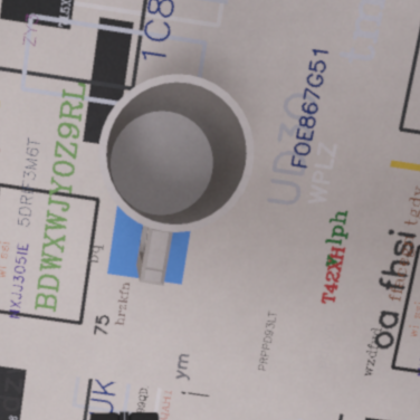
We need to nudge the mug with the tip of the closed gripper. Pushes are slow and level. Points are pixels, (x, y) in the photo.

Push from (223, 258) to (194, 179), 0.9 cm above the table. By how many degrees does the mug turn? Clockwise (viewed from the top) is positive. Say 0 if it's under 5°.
-17
